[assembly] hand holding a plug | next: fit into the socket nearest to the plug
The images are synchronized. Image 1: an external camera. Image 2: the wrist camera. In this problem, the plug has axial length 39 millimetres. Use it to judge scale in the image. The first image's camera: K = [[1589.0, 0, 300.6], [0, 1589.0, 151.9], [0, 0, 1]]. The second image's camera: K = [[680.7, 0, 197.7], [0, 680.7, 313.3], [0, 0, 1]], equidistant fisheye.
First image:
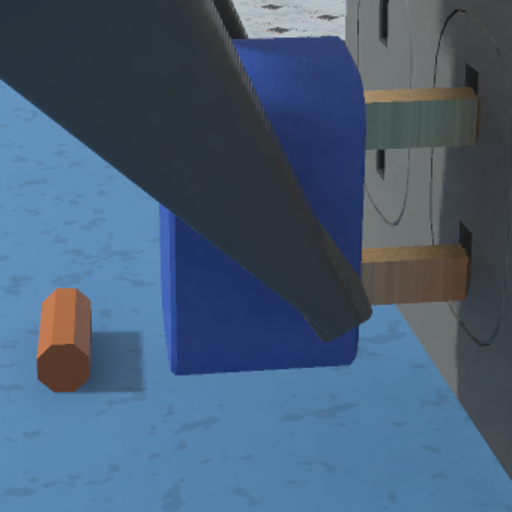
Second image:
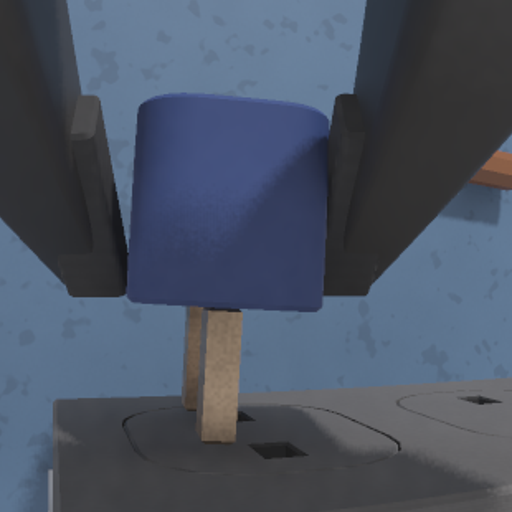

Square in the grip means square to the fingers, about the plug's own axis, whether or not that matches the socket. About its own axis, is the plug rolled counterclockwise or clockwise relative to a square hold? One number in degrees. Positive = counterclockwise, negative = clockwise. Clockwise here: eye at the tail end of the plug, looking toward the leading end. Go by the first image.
8
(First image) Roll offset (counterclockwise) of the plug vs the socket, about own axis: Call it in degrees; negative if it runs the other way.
-6
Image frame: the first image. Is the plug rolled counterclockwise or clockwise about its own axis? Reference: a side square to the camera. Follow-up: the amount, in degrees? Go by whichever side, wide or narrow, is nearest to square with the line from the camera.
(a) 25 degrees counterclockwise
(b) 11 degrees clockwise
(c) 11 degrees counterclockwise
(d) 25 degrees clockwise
d
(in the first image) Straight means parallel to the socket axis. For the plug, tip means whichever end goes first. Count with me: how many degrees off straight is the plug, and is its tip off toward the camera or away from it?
3 degrees, toward the camera.
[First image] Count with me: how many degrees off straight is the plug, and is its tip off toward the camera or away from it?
3 degrees, toward the camera.
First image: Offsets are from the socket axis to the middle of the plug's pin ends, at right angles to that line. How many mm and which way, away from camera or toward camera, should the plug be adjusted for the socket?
6.3 mm away from the camera.
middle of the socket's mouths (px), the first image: (467, 176)
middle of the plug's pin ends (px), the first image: (471, 195)
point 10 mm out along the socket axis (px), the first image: (394, 181)
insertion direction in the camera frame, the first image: [0.98, -0.05, 0.19]
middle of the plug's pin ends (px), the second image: (204, 422)
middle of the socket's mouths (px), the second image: (251, 431)
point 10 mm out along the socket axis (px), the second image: (252, 360)
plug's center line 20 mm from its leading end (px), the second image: (211, 276)
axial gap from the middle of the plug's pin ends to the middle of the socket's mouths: 1.6 mm
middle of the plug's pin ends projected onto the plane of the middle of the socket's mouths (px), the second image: (204, 433)
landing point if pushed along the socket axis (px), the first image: (483, 194)
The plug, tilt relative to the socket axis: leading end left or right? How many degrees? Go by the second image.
3 degrees left
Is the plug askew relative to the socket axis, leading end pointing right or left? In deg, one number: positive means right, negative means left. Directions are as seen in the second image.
-3
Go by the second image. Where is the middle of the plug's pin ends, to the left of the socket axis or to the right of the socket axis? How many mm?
6.6 mm left
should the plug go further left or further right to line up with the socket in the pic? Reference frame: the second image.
further right
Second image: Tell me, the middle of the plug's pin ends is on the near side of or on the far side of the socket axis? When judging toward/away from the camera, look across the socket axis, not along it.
near side
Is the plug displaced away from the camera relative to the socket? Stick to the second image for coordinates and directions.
No
